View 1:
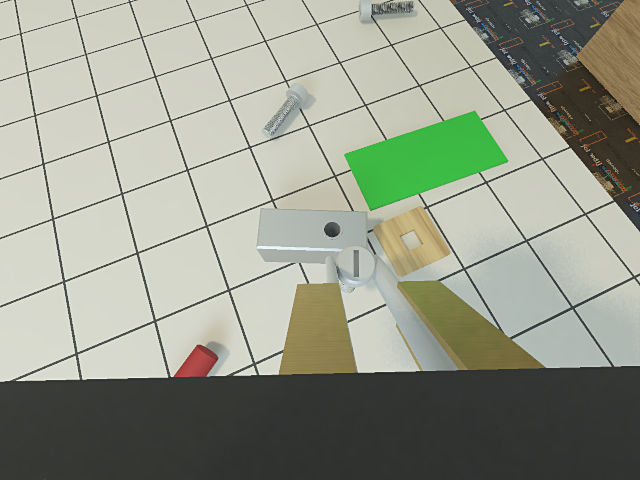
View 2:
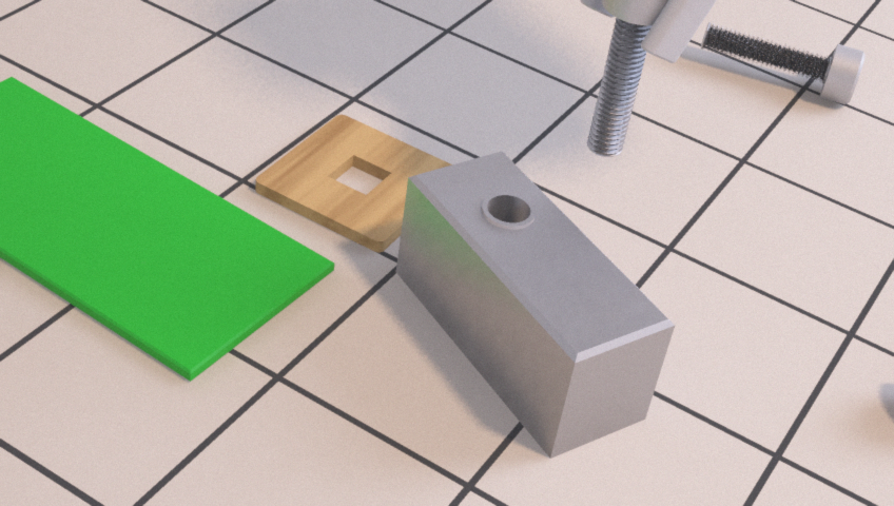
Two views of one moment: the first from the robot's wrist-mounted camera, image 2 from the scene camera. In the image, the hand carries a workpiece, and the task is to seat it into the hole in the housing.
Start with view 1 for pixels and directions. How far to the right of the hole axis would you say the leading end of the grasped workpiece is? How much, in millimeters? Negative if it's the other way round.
16.3

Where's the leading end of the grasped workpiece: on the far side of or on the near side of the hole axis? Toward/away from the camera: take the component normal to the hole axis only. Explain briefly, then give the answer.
View 1: tip at (347, 285), hole at (332, 229)
View 2: tip at (604, 147), hole at (508, 208)
Let g be the gap along the axis, d the offset away from view 1's camera, and s the offset to the right in view 1
s ≈ 16.3 mm
In view 1 it looks -34.7 mm out along the axis: 0.37 g + 0.92 d - 0.1 s = -34.7
In view 2 it looks 21.3 mm out along the axis: 0.79 g - 0.32 d + 0.52 s = 21.3
Solving: g = 1.4 mm, d = -36.5 mm
So: Near side
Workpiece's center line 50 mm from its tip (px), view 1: (355, 265)
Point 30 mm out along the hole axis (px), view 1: (333, 210)
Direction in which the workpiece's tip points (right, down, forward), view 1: [0.01, 0.32, 0.95]
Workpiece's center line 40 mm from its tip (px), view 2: (635, 19)
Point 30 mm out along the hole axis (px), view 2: (527, 111)
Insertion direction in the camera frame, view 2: [-0.12, 0.76, 0.64]
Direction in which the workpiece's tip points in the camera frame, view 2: [-0.12, 0.76, 0.64]
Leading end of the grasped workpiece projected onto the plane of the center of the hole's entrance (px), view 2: (603, 151)
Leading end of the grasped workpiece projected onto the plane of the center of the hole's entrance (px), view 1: (347, 286)
